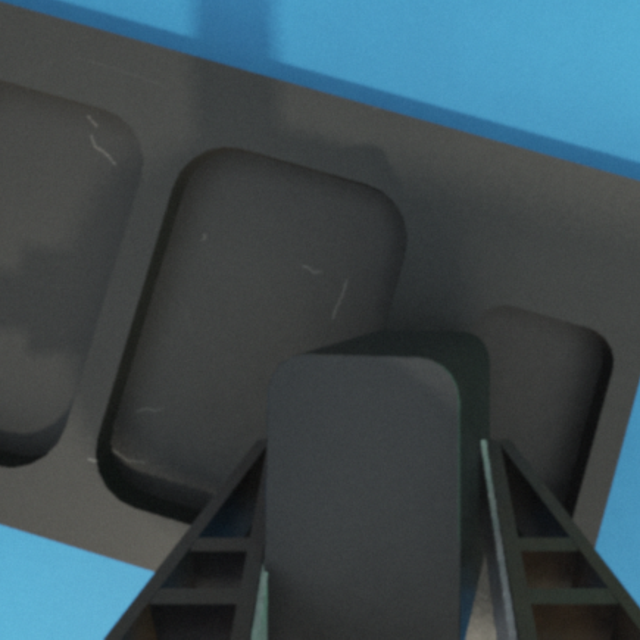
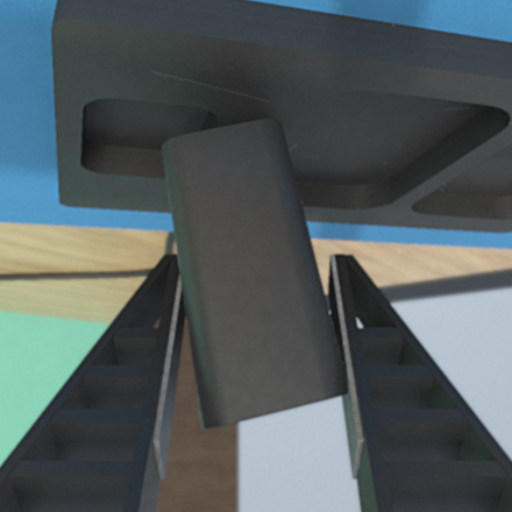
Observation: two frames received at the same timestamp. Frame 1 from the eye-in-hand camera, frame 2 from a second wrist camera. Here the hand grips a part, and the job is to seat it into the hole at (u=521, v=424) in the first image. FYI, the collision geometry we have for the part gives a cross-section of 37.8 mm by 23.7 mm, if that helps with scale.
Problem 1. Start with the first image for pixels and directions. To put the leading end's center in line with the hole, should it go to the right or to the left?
right
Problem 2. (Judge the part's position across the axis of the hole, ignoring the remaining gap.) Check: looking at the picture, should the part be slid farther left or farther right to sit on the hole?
Farther right
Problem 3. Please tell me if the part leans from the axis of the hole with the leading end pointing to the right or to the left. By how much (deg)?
right, 10.9 degrees
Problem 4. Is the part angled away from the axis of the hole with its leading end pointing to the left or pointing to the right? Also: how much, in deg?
right, 10.9 degrees
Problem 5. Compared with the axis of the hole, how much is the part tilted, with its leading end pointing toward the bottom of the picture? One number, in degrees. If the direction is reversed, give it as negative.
+3.0
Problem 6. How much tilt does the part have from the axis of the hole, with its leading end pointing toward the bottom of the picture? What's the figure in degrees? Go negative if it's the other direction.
+3.0
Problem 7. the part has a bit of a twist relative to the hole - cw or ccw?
ccw
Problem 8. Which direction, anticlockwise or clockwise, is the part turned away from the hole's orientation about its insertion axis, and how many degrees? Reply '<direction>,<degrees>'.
anticlockwise,16.1
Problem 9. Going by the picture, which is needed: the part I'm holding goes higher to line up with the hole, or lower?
higher
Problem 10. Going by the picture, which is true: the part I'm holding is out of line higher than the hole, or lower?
lower
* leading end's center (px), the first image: x=423, y=437
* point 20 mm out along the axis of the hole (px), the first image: x=541, y=455
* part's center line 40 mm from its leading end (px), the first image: x=372, y=501
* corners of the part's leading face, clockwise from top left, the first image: x=359, y=329, x=489, y=331, x=491, y=553, x=357, y=542
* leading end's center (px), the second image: x=225, y=159
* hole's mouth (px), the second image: x=144, y=144
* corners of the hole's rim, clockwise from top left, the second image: x=83, y=94, x=224, y=110, x=188, y=180, x=79, y=172
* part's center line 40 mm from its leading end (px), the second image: x=265, y=362
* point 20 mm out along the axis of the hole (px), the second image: x=136, y=234
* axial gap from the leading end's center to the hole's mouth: 4.6 mm
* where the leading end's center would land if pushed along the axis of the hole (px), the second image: x=225, y=140
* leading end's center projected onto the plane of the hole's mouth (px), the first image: x=422, y=431
